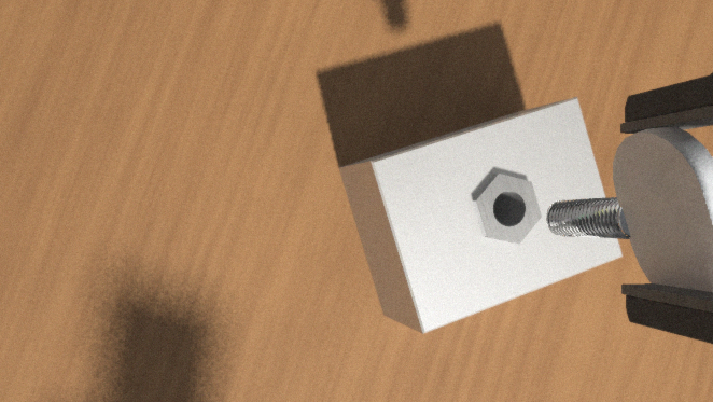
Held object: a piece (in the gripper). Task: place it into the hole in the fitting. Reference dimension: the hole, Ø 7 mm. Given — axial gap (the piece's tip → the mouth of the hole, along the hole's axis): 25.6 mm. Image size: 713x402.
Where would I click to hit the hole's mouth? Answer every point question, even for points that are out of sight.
(509, 208)

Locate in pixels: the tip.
(561, 218)

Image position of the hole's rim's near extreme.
(493, 208)

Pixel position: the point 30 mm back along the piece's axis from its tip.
(689, 217)

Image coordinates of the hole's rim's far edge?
(525, 209)

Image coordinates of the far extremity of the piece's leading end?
(576, 218)

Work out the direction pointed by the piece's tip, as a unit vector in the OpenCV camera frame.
[-0.28, 0.04, 0.96]

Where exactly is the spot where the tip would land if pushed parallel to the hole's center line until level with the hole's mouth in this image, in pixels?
(492, 216)

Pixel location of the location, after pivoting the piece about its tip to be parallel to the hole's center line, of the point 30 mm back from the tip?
(687, 221)

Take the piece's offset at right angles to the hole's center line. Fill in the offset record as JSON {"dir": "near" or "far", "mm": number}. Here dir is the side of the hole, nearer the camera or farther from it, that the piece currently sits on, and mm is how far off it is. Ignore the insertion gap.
{"dir": "near", "mm": 3.5}

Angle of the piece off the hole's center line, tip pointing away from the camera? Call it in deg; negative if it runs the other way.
-1

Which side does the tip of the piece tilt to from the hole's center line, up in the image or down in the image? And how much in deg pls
down, 1 deg

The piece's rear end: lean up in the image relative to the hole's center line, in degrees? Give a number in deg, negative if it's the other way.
1
